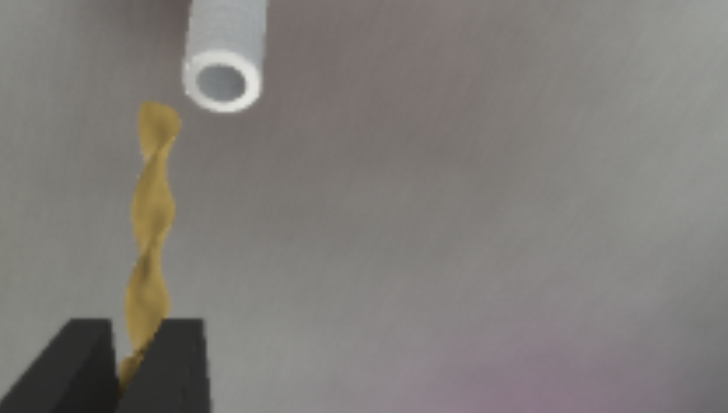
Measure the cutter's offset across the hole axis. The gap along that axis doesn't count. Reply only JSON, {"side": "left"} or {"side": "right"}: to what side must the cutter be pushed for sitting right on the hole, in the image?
{"side": "right"}

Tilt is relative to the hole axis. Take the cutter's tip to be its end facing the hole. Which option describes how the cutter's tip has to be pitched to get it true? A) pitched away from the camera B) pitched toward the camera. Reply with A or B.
A

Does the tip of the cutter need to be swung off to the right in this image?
Yes.

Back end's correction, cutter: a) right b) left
b

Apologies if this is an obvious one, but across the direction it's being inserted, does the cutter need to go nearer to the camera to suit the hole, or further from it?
nearer

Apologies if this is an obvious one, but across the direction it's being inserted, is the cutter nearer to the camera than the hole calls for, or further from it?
further
